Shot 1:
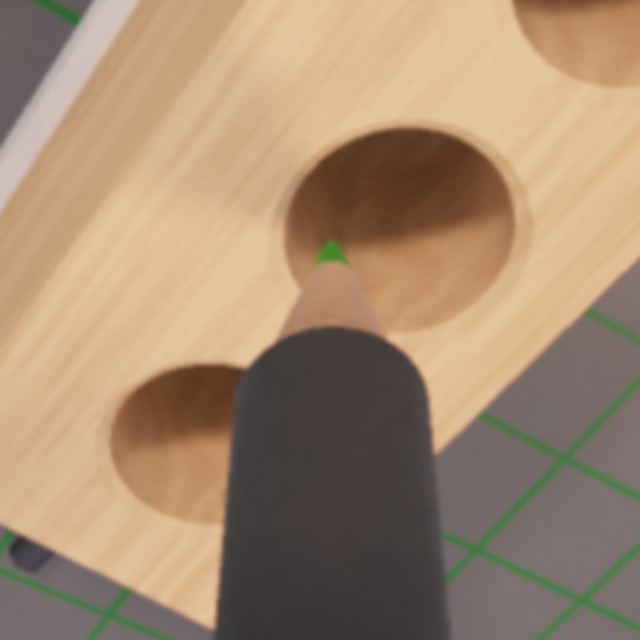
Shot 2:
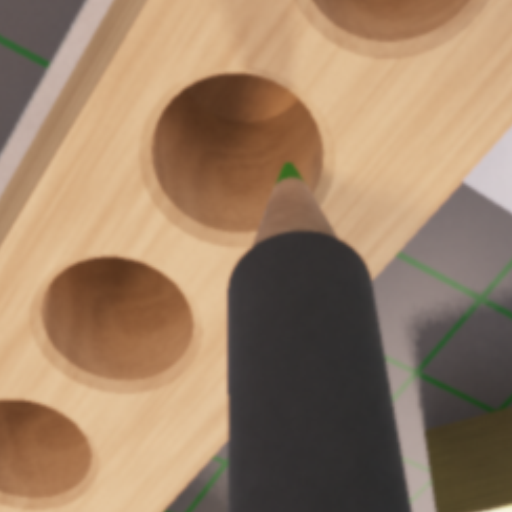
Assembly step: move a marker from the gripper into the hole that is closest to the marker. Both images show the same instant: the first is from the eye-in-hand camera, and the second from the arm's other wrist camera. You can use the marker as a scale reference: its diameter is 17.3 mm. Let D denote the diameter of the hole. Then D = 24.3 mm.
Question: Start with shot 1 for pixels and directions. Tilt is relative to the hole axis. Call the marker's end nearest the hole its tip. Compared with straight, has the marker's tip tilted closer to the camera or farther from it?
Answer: Farther from the camera.

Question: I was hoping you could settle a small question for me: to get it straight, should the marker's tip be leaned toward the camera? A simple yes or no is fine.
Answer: Yes

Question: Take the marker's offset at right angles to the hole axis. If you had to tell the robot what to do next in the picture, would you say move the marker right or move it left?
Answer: I'd say move it right.

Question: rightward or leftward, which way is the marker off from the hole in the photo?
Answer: leftward

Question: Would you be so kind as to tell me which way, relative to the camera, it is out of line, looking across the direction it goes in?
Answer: Toward the camera

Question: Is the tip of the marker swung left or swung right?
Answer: It's swung right.

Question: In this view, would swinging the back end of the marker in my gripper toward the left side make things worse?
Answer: Yes

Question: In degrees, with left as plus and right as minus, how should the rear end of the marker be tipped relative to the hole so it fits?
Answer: -2°
